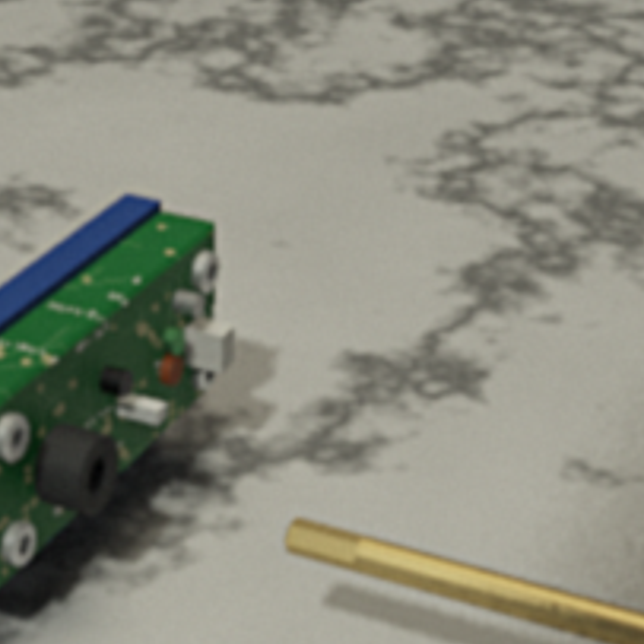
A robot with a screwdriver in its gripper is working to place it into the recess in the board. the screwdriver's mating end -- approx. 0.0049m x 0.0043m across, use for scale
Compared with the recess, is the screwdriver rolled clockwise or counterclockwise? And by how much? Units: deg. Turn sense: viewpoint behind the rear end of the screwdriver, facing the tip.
Unclear from this view: probably between 13° clockwise and 26° counterclockwise. I'd look again from closer, or from another side.

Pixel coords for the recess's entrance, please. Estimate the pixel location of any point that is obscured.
[99, 475]

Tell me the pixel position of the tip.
[290, 534]

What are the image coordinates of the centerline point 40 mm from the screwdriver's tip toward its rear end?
[587, 617]

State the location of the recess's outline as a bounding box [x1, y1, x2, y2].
[89, 456, 108, 494]

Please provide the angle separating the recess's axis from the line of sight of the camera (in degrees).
64°

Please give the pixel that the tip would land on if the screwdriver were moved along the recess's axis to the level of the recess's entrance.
[99, 480]

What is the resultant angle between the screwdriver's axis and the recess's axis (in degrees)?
0°
